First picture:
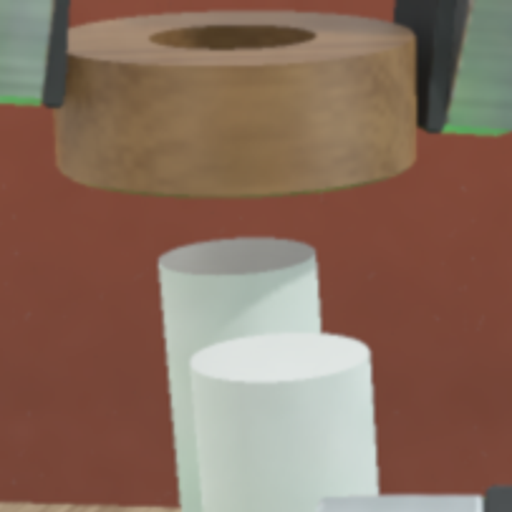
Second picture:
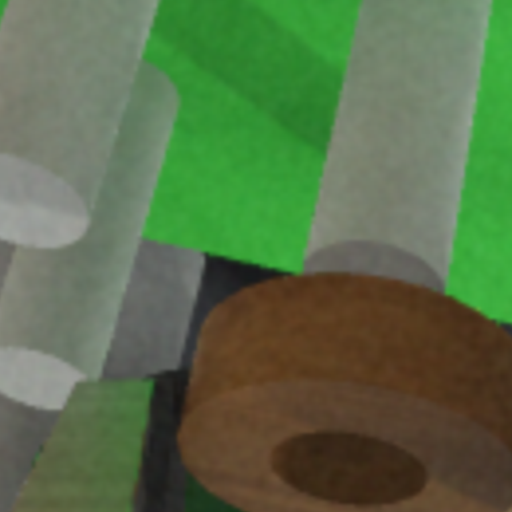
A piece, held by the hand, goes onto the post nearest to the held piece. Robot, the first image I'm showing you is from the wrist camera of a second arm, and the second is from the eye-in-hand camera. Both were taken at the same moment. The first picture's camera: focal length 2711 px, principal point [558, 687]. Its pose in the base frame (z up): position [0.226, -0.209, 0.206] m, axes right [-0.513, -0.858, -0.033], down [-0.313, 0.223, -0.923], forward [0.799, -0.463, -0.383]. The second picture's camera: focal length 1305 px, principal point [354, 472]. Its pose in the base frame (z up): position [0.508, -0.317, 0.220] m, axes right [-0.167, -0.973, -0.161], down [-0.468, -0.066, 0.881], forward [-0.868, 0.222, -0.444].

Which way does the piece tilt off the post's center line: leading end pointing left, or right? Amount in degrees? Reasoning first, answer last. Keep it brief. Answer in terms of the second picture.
Leading end at [363, 368]
10 mm back along its center line: [347, 476]
If it were straight, that would be at [343, 475]
The difference has a component of 4.3 px right
At about 12.65 px/mm, that's 4.3 / 12.65 = 0.3 mm
Its back end leans asin(0.3 / 10) = 2° that way, so its leading end points left
=> 2° left
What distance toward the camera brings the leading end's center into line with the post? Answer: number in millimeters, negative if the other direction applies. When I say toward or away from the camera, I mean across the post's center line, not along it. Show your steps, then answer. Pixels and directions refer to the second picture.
The second picture: leading end at [363, 368], post at [373, 285]
The first picture: leading end at [238, 162], post at [237, 256]
Let g be the gap along the axis, d the offset away from the second picture's camera, and s the offset to the right in the second picture
s ≈ 0.5 mm
In the second picture it looks 6.8 mm out along the axis: 0.82 g + 0.57 d = 6.8
In the first picture it looks 7.1 mm out along the axis: 0.97 g - 0.23 d + 0.03 s = 7.1
Solving: g = 7.6 mm, d = 1.1 mm
=> +1.1
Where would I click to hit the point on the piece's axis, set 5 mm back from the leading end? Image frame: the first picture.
[235, 96]
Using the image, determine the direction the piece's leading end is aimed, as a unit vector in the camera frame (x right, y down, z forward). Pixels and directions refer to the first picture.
[0.00, 0.93, 0.37]
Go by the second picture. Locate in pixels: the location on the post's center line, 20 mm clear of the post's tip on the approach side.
[333, 496]
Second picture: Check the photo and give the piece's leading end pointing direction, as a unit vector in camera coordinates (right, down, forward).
[0.13, -0.89, 0.44]
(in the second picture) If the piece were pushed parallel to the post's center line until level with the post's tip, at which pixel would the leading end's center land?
[377, 293]
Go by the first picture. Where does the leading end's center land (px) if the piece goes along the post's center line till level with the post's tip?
[245, 258]
